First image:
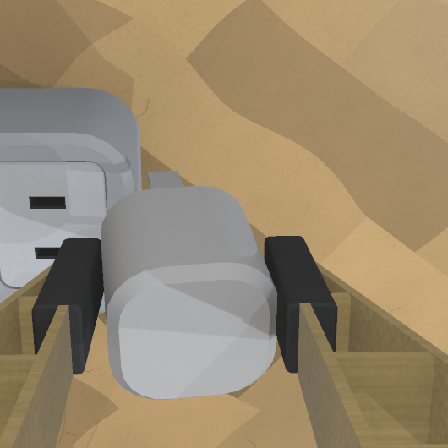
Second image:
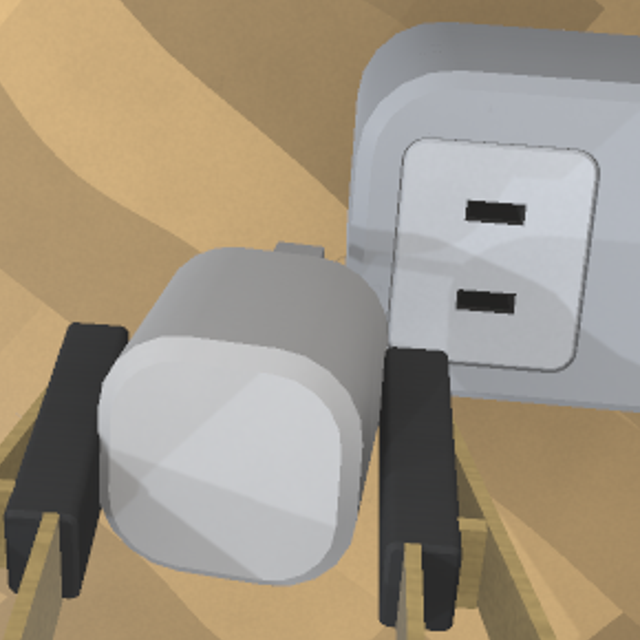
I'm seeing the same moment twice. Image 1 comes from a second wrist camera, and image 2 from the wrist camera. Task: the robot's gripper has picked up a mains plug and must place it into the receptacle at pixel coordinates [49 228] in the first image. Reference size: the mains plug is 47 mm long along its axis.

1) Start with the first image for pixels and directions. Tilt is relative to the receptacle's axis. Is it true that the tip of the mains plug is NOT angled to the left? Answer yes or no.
no
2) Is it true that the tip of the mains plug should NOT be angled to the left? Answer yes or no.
yes
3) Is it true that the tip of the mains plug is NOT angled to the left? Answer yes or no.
no
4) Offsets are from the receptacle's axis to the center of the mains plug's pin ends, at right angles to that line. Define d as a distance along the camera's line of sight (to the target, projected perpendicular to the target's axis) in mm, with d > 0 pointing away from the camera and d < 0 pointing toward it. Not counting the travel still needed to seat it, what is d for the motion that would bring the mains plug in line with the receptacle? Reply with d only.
11.9
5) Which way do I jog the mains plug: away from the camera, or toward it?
away
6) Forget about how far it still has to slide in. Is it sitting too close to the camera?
Yes
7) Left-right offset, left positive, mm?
-23.0 mm
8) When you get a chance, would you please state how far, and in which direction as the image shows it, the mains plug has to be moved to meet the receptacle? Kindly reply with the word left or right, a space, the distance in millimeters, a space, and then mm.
left 23.0 mm
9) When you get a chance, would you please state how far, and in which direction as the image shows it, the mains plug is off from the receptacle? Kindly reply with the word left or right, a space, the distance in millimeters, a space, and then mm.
right 23.0 mm
